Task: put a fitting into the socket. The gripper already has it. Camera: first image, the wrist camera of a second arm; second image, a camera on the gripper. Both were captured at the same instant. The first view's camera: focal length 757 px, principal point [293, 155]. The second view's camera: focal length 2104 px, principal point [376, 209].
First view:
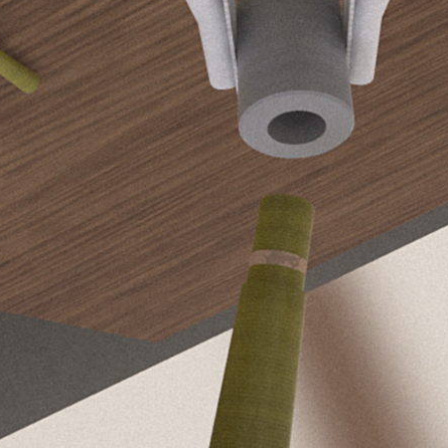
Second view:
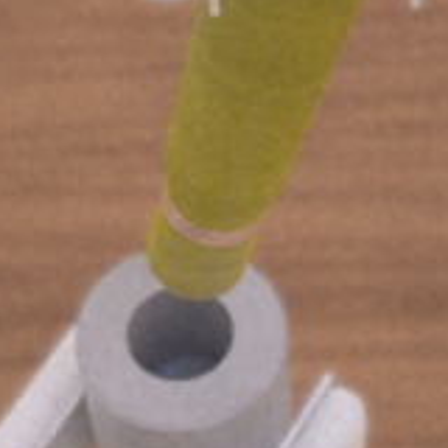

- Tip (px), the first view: [287, 204]
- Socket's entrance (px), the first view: [296, 128]
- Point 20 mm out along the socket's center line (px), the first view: [305, 247]
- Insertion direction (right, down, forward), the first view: [-0.06, -0.84, 0.54]
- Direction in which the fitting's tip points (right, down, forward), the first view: [0.14, -0.89, 0.43]
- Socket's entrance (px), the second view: [180, 333]
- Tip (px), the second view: [195, 258]
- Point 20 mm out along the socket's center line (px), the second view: [158, 204]
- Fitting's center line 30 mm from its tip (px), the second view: [270, 26]
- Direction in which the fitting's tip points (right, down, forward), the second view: [-0.23, 0.53, 0.82]
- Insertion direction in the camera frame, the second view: [0.00, 0.53, 0.85]
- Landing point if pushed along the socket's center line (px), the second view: [206, 335]
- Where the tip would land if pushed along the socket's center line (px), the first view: [283, 132]
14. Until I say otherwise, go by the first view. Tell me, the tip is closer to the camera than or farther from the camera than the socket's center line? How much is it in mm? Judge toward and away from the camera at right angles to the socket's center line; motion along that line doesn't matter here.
Farther, 0.8 mm
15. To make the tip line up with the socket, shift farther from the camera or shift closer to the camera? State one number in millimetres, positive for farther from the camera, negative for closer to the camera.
-0.8
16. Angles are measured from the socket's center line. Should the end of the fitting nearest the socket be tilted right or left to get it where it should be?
left
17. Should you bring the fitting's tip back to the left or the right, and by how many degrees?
The left, 11.6°
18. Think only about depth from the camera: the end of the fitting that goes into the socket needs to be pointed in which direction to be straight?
Away from the camera
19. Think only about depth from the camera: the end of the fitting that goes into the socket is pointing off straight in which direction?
Toward the camera
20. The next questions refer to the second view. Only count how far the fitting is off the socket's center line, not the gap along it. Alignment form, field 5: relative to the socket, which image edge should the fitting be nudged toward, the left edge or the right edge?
Left edge
